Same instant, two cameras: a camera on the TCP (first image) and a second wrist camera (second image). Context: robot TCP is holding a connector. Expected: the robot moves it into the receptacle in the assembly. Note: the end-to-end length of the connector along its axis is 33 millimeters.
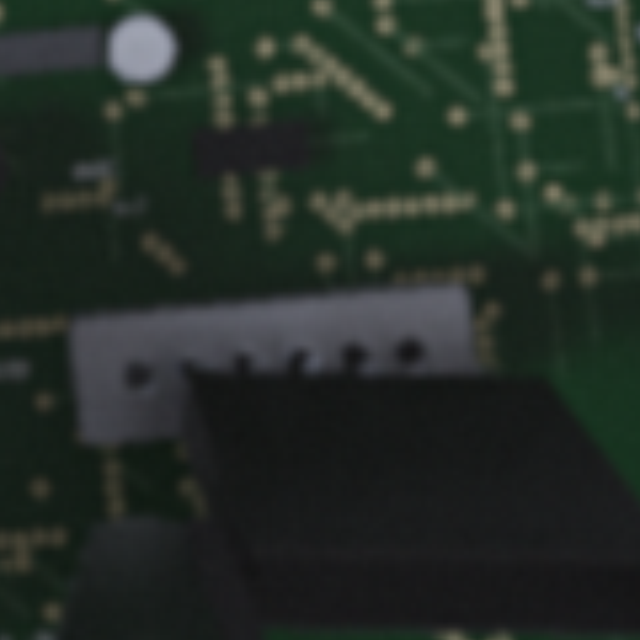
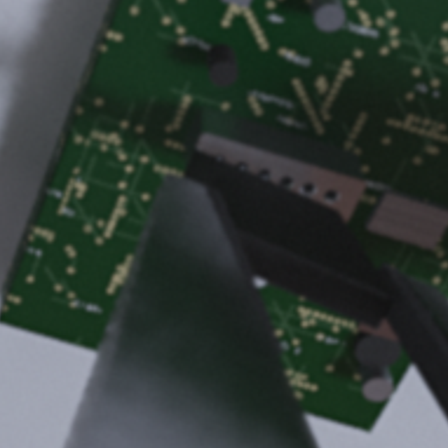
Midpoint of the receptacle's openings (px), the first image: [274, 365]
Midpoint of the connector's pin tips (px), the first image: [342, 368]
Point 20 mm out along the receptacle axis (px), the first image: [319, 394]
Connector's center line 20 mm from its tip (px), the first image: [407, 491]
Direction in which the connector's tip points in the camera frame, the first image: [0.01, -0.18, 0.98]
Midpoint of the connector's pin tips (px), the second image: [251, 175]
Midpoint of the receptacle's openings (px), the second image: [275, 178]
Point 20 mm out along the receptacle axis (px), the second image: [291, 268]
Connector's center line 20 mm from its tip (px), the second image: [279, 231]
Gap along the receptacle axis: 2 mm
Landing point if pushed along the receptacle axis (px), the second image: [250, 168]
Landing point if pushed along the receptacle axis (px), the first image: [338, 366]
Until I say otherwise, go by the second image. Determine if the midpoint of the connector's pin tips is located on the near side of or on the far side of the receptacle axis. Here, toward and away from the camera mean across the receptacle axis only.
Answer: Near side
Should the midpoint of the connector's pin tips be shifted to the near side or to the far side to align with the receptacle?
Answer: Far side
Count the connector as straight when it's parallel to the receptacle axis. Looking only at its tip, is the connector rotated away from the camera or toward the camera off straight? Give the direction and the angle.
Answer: Away from the camera, 13°
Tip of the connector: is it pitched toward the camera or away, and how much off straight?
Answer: Away, 13°
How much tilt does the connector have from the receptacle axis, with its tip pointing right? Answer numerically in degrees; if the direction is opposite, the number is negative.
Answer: -7
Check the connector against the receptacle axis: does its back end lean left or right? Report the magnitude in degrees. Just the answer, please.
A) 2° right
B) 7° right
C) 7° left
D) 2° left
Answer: B
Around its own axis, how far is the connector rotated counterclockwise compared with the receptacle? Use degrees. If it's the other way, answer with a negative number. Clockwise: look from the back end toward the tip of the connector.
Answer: -7
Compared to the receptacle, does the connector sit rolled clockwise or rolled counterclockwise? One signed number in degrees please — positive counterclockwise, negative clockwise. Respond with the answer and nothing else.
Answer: -7
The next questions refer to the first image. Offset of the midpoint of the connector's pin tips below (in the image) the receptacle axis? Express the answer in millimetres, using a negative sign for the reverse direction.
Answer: 0
